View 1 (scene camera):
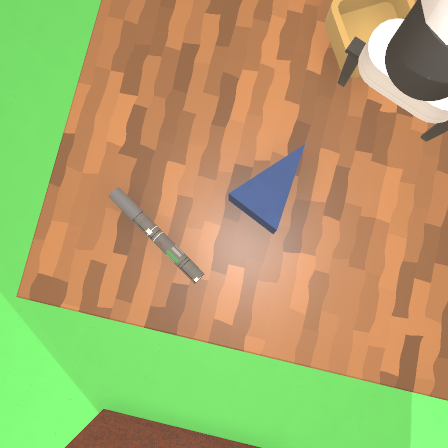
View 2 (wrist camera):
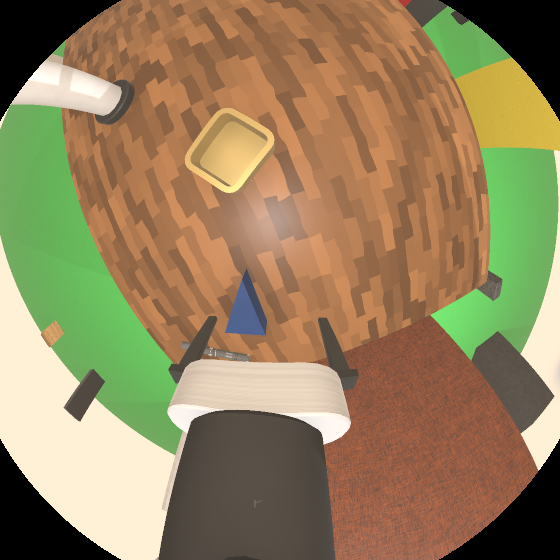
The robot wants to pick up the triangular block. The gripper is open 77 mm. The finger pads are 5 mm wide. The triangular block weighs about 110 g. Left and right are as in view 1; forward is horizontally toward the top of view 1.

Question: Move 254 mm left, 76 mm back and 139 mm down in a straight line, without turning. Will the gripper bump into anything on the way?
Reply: No.
